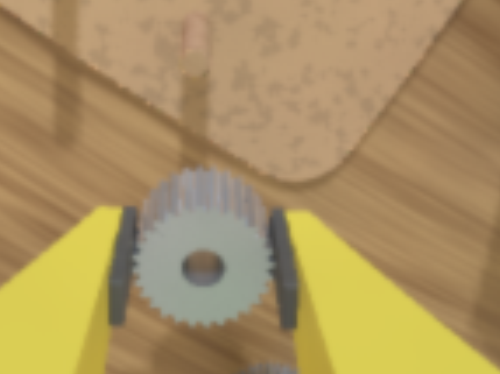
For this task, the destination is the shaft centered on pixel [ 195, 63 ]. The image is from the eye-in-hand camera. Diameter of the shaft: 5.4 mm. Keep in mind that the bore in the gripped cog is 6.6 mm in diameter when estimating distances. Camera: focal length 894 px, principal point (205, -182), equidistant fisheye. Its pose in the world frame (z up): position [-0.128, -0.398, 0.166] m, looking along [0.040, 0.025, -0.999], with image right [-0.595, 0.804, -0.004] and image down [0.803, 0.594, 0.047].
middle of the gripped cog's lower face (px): (203, 223)
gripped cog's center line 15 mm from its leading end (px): (203, 264)
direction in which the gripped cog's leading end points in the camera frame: [0.00, 0.01, 1.00]
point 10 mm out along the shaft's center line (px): (194, 83)
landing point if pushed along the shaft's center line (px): (203, 201)
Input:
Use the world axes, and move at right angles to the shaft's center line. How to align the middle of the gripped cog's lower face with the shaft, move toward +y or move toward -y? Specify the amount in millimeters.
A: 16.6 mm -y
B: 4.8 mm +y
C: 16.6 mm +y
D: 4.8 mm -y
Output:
A
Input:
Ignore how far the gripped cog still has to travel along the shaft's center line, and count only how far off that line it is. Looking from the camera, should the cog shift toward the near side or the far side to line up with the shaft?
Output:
Near side
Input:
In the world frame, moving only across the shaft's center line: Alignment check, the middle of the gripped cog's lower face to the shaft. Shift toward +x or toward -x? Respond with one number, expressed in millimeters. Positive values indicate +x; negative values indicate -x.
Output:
-20.2
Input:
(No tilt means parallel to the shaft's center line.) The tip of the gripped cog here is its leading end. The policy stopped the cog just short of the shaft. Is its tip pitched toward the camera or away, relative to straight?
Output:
Its tip is pitched away from the camera.
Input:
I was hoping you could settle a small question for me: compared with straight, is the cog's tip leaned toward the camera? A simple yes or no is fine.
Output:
No
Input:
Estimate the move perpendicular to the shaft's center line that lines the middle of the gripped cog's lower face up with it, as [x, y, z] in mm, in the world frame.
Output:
[-20.2, -16.6, 0.0]
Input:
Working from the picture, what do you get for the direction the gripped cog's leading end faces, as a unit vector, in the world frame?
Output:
[0.05, 0.03, -1.00]
